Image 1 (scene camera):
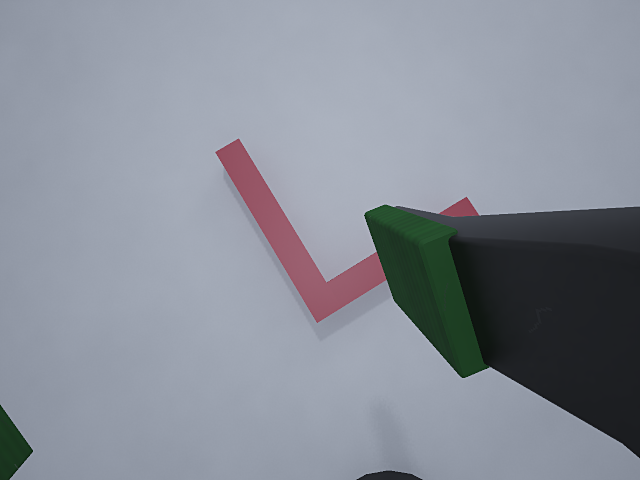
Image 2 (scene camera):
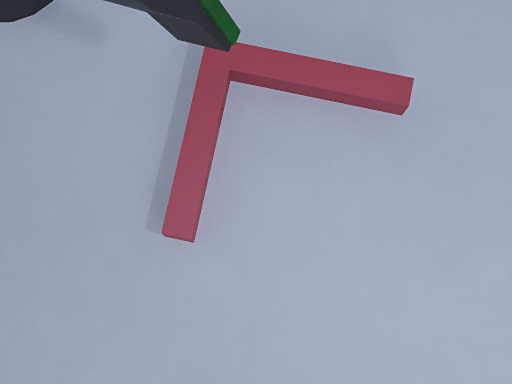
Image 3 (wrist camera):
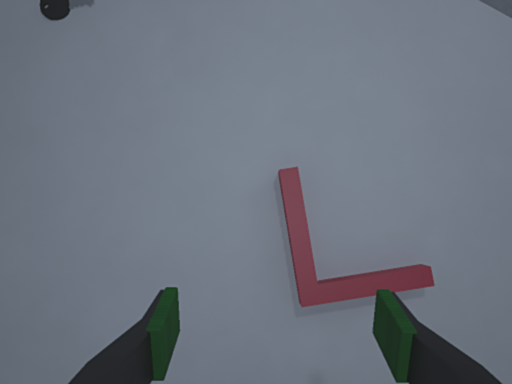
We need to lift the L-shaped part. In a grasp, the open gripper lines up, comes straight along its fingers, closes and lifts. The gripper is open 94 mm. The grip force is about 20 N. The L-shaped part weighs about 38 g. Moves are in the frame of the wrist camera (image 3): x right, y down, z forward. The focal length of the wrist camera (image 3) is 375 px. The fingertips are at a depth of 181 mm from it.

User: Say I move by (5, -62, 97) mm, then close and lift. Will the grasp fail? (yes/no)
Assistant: no

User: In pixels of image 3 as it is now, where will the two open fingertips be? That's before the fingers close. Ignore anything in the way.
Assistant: (212, 184) and (339, 185)

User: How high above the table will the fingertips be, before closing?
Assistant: 12 mm

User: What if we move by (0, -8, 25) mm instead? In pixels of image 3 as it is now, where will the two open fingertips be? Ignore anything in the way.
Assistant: (189, 281) and (360, 282)

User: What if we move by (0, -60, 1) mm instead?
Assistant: (179, 185) and (373, 187)

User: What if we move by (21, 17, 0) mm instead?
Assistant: (223, 344) and (417, 345)

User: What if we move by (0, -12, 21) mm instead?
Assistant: (187, 274) and (361, 276)
